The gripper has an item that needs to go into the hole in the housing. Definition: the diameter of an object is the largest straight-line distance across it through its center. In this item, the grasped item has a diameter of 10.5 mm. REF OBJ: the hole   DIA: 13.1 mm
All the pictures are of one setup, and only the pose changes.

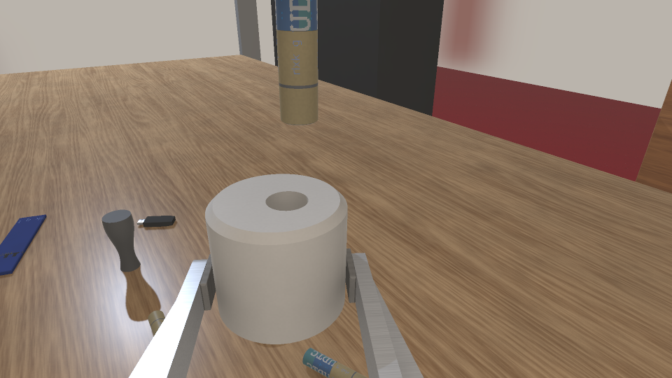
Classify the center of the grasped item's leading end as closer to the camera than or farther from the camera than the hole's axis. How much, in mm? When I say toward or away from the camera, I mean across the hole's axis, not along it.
0.6 mm closer

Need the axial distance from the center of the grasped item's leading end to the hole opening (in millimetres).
25.4

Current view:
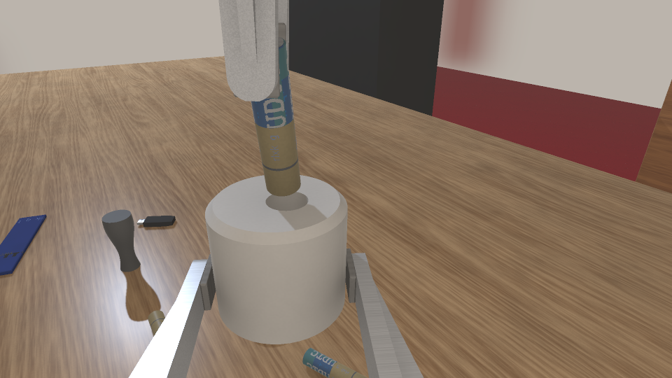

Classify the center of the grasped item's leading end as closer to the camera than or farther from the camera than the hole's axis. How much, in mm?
1.3 mm farther

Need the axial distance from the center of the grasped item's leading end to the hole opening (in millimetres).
4.4

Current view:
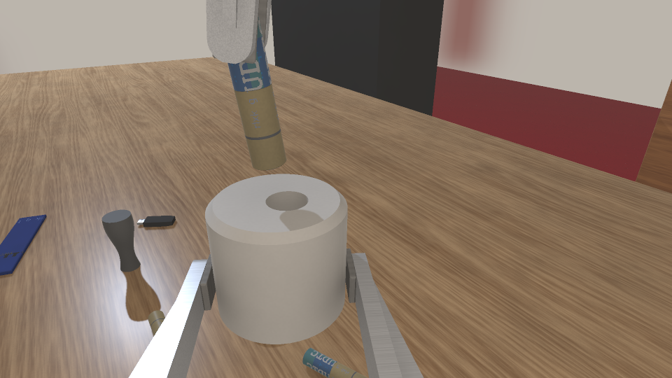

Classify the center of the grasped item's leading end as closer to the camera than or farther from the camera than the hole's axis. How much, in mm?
4.7 mm farther

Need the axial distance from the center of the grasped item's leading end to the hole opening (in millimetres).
10.6

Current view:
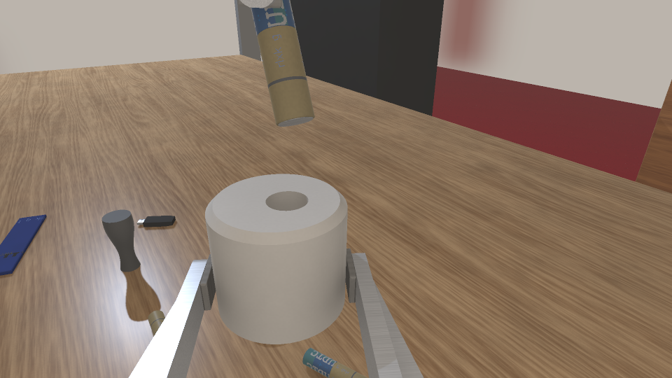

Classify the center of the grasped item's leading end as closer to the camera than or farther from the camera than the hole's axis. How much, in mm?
6.5 mm closer

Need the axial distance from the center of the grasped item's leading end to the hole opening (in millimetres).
26.6

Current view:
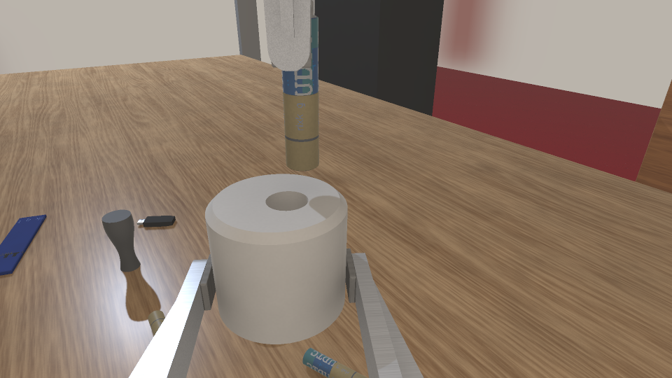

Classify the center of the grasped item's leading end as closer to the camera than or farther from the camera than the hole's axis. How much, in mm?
9.2 mm farther

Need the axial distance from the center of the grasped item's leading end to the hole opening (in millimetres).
7.9

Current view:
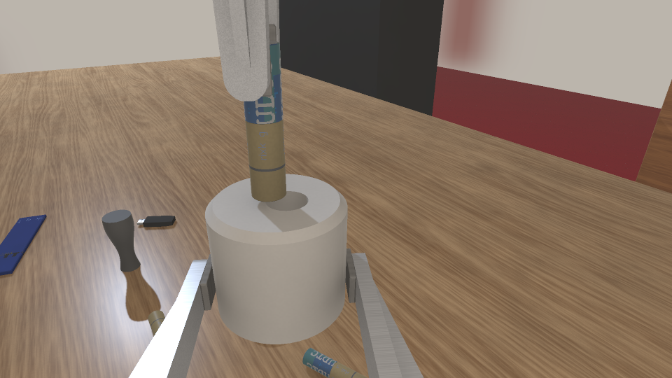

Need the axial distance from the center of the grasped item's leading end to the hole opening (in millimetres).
2.0

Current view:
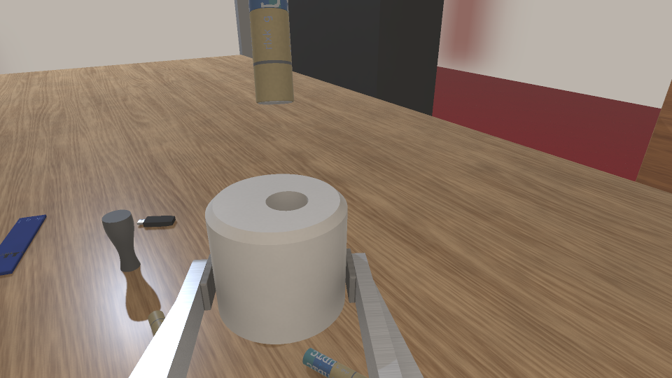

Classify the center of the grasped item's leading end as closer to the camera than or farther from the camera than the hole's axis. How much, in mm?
1.6 mm farther

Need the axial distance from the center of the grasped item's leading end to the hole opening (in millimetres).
29.8

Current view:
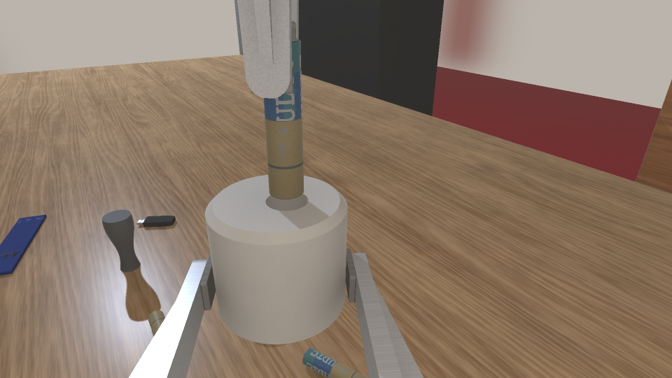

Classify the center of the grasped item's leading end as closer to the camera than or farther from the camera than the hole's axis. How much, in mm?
0.0 mm

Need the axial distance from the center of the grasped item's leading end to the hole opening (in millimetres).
2.8
